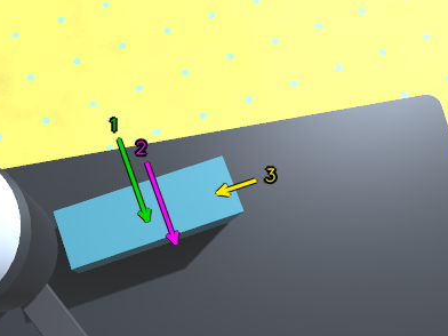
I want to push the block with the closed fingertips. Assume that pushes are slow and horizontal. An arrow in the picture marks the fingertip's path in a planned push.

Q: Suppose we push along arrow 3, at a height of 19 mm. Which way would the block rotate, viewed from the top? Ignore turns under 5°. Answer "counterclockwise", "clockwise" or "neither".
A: neither
